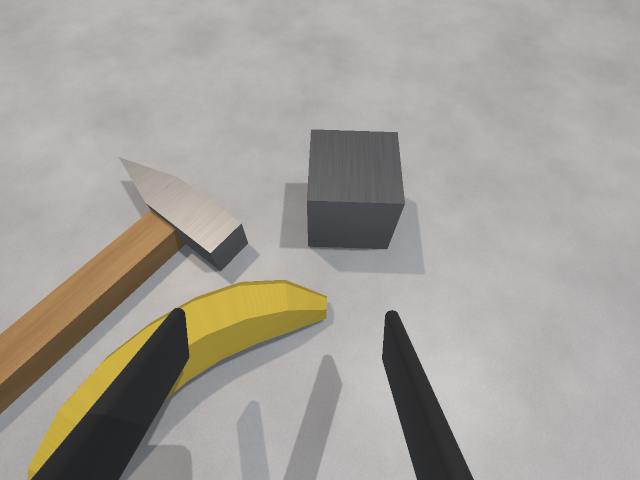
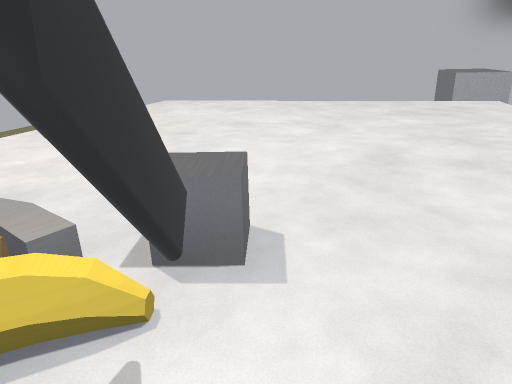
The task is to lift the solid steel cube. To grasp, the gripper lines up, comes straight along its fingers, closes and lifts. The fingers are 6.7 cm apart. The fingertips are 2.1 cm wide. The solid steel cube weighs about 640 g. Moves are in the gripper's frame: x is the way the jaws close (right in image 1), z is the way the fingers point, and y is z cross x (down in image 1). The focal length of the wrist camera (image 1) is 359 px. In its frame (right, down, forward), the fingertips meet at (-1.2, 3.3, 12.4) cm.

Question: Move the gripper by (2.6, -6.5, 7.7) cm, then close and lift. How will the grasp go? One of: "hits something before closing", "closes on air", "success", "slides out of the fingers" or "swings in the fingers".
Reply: success

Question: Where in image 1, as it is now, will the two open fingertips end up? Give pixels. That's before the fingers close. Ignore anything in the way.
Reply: (283, 137) and (416, 139)

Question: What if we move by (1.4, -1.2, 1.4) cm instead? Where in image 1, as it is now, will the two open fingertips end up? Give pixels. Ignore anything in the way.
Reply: (235, 287) and (414, 289)

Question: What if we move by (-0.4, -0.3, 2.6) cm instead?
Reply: (200, 294) and (362, 296)

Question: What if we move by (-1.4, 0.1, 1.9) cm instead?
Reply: (170, 309) and (340, 311)

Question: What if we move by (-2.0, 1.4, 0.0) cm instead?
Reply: (136, 369) and (325, 371)

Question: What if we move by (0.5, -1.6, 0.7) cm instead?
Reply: (204, 282) and (394, 285)

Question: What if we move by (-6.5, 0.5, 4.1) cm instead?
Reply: (76, 295) and (223, 296)

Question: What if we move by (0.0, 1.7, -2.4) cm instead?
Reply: (164, 428) and (393, 429)
